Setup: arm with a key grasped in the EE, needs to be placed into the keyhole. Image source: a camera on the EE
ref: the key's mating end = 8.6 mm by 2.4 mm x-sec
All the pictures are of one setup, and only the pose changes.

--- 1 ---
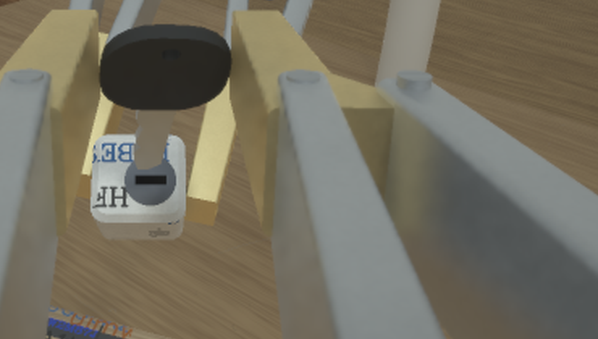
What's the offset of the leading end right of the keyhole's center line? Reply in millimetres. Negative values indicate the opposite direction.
-2

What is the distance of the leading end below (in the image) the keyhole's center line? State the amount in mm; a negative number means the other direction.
0

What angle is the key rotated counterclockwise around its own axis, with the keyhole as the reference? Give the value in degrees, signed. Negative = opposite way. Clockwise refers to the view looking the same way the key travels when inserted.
3

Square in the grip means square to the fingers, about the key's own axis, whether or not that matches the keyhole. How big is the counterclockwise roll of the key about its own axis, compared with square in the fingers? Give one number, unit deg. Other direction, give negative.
4

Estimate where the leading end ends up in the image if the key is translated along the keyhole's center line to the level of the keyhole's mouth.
(144, 180)

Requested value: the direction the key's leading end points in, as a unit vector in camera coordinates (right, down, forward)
[-0.14, 0.58, 0.80]

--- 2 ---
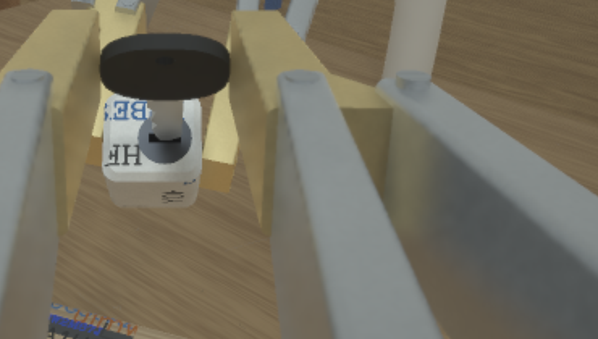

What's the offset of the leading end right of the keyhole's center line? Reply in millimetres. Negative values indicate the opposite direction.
0

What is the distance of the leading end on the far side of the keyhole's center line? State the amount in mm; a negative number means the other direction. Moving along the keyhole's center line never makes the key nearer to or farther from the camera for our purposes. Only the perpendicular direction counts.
0

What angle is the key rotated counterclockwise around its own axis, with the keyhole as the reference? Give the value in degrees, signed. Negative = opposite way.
0

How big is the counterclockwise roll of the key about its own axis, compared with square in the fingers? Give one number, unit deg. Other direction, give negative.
0

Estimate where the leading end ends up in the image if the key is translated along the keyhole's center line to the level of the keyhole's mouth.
(164, 137)

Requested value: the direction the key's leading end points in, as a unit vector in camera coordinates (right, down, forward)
[-0.01, 0.42, 0.91]

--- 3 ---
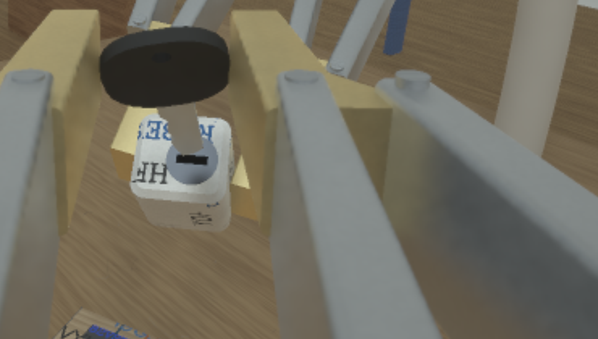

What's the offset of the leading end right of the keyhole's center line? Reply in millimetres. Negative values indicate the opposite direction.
-1

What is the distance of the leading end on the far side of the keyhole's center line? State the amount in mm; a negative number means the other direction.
-1

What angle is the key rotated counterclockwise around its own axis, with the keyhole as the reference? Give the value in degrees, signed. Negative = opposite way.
13

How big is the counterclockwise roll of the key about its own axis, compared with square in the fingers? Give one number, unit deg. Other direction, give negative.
5

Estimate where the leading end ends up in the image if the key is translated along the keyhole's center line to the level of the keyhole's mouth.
(191, 164)

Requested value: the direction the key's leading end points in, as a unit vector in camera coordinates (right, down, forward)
[0.13, 0.50, 0.86]

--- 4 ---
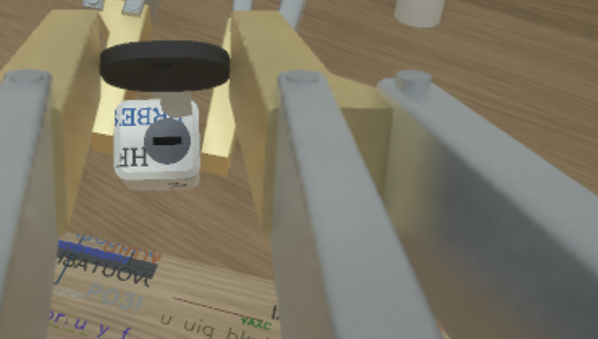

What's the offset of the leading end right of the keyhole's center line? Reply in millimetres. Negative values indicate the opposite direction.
4

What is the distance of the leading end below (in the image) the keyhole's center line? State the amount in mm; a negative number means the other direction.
-2

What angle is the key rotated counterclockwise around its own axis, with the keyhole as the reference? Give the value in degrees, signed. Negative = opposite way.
-1

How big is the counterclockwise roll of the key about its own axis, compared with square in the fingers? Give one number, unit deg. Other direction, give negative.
0

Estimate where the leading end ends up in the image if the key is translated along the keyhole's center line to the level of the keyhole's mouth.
(179, 134)

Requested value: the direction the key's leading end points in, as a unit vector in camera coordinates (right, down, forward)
[0.06, 0.29, 0.95]

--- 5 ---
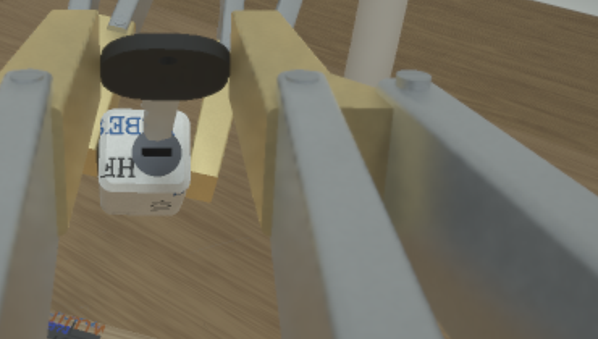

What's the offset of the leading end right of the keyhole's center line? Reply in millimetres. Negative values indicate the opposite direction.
-2

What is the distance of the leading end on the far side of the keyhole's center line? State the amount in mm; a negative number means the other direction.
-2

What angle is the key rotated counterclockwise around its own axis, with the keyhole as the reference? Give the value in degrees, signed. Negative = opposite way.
0

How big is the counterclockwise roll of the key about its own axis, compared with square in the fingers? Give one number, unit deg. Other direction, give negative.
0

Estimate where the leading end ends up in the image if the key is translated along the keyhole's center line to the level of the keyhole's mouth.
(150, 156)

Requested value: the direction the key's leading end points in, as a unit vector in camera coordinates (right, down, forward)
[-0.07, 0.43, 0.90]

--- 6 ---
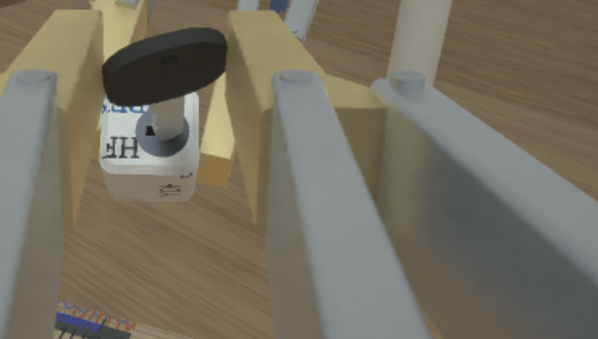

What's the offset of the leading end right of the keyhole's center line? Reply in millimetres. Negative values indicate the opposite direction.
1

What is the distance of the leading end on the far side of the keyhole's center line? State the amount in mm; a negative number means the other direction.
-2

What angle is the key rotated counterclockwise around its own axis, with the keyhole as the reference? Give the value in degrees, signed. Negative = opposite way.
17

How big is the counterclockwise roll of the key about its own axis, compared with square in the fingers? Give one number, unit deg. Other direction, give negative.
16

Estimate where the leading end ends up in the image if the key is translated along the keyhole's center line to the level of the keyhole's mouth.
(165, 137)

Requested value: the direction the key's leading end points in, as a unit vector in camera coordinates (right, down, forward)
[-0.01, 0.42, 0.91]

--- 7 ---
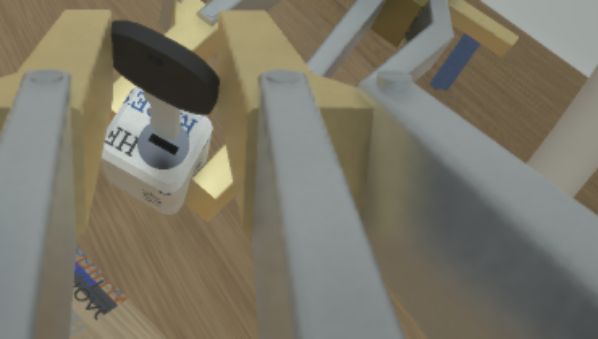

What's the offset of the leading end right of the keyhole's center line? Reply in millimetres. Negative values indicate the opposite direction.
0

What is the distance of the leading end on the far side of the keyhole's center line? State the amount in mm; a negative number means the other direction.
0

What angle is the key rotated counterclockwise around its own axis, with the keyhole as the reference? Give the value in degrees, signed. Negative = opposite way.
0

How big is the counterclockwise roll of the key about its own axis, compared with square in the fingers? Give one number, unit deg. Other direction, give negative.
-30

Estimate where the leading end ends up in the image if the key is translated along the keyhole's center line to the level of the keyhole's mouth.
(163, 144)

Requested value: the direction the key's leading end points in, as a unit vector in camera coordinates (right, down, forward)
[0.00, 0.41, 0.91]

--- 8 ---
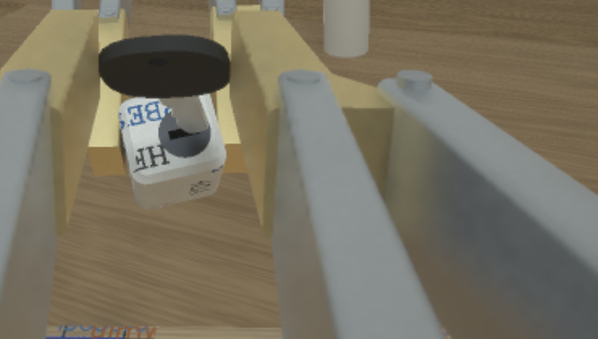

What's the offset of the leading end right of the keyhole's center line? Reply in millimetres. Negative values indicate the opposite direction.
2

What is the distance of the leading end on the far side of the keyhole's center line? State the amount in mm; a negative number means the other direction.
-1

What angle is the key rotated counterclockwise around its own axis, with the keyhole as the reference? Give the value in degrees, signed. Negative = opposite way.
-13

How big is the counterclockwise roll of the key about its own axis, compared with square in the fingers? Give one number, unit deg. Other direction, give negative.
0

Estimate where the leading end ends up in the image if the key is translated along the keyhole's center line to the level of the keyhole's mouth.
(192, 136)

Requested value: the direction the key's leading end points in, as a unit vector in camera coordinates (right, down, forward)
[0.17, 0.38, 0.91]
